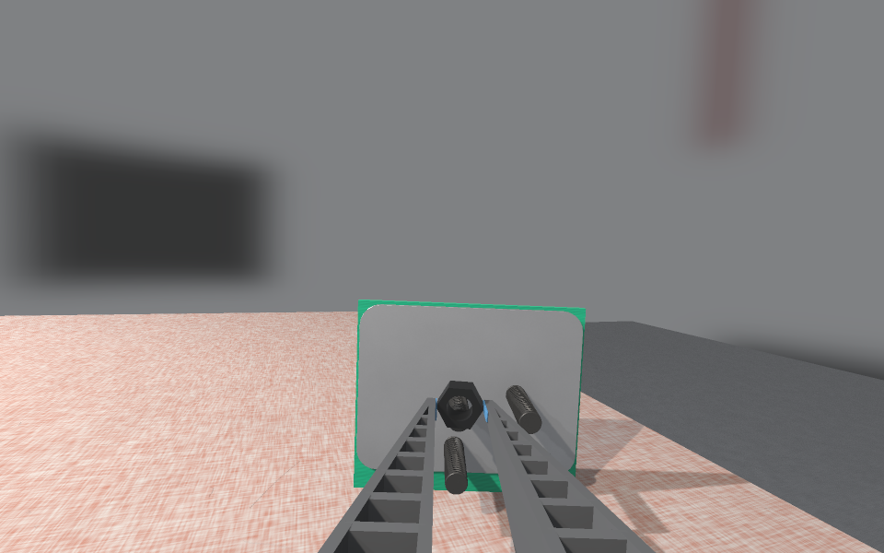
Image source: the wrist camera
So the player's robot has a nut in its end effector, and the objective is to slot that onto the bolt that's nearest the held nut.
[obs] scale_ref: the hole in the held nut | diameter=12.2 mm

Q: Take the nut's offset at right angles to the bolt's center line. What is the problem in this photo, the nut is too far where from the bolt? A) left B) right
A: B
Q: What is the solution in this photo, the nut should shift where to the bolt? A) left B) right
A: A
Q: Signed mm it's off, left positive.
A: -2.1 mm
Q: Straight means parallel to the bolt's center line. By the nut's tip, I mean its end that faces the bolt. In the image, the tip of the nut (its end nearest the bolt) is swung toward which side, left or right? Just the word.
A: right
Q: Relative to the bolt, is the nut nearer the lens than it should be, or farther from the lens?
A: Nearer
